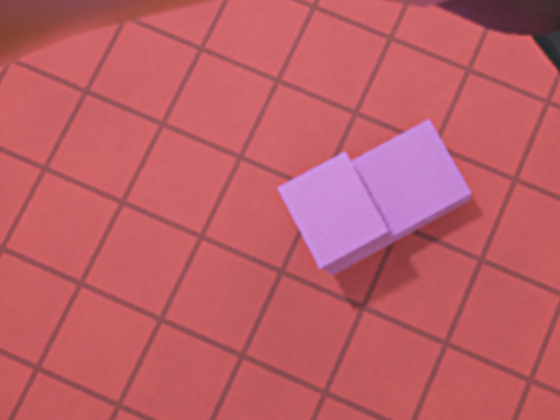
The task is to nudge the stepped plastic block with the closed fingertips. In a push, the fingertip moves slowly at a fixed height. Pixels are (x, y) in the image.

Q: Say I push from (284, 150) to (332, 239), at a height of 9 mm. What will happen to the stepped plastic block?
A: It slides, and turns counterclockwise by about 50° (seen from above).
